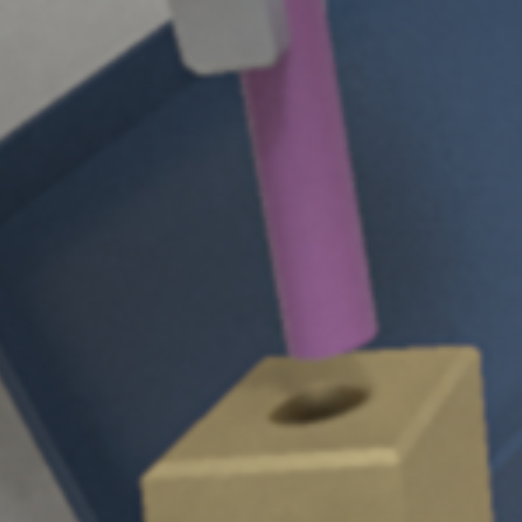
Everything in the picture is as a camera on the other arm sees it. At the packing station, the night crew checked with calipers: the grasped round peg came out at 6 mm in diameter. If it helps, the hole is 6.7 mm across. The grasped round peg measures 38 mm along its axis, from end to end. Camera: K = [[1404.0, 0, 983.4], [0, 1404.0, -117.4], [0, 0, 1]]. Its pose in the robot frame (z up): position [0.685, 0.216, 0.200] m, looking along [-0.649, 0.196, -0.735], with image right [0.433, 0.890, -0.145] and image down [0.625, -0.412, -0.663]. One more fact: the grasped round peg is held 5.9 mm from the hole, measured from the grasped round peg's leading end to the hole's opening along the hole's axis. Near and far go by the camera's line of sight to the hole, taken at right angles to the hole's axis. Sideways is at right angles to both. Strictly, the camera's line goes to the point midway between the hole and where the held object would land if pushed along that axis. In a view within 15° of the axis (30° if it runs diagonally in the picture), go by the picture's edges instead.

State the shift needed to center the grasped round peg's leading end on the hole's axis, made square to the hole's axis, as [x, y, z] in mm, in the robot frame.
[-2.8, -1.9, -1.2]
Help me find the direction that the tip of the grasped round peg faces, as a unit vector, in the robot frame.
[0.57, -0.30, -0.77]
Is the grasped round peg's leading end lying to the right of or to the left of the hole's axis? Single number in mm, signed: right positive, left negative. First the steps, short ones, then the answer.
Tip at (333, 339), hole at (318, 402)
Gap along the axis ≈ 5.9 mm
Pushed straight in, it lands at (340, 415)
Its miss has a component of 20.3 px right
Scale that way ≈ 15.0 px/mm
Offset = 20.3 / 15.0 = 1.4 mm
=> 1.4
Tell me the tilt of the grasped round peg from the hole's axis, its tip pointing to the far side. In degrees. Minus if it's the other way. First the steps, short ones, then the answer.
Tip at (333, 339)
20 mm back along its center line: (289, 78)
If it were straight, that would be at (309, 74)
The difference has a component of 0.3 px to the near side
At about 2.76 px/mm, that's 0.3 / 2.76 = 0.1 mm
Its rear end leans asin(0.1 / 20) = 0° that way
=> 0
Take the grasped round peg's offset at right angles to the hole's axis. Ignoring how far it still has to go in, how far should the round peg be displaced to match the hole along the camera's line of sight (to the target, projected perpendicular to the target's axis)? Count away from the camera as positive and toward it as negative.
+3.3 mm
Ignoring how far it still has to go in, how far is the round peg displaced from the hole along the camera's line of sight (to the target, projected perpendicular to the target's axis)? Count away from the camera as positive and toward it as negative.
-3.3 mm
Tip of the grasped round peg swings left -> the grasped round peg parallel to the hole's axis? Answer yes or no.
yes
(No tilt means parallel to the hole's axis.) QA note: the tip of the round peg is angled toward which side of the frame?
Right
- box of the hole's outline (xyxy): [269, 381, 366, 423]
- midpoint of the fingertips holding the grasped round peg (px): (262, 50)
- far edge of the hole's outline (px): (317, 384)
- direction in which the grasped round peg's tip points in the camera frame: [0.09, 0.99, 0.14]
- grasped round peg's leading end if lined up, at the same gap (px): (311, 328)
